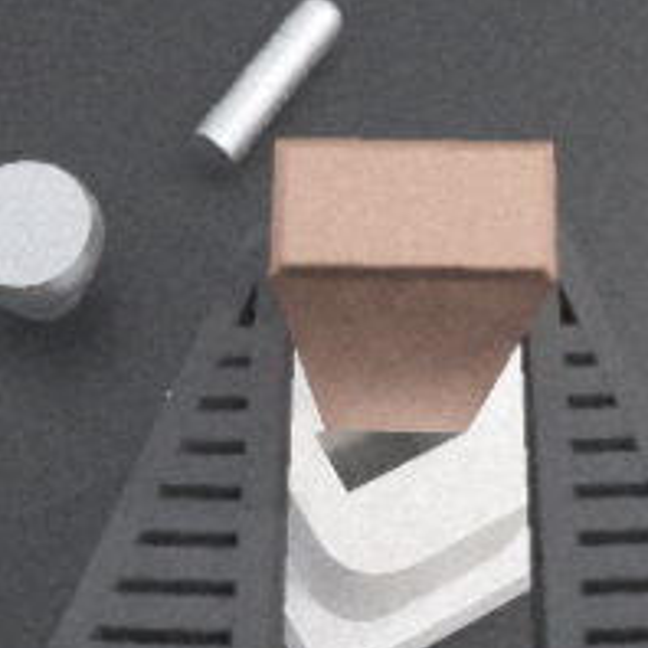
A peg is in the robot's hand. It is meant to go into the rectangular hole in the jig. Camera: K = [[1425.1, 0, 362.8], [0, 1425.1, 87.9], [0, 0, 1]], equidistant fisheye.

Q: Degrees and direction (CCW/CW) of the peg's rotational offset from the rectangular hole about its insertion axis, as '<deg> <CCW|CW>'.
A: 30.0 CW
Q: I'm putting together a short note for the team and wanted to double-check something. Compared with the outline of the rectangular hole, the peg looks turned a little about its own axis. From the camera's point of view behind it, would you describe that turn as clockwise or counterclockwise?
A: Clockwise
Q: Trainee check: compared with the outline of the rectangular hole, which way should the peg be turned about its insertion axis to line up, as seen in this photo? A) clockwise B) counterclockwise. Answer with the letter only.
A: B
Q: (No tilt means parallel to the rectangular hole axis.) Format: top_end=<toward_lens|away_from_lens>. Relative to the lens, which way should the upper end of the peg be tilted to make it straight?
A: top_end=away_from_lens
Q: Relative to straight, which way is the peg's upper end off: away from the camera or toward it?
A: Its upper end is off toward the camera.
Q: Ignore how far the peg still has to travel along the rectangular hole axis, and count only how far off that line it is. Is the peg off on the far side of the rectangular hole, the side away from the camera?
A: No
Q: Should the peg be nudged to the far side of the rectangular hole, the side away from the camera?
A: Yes
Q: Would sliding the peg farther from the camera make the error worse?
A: No
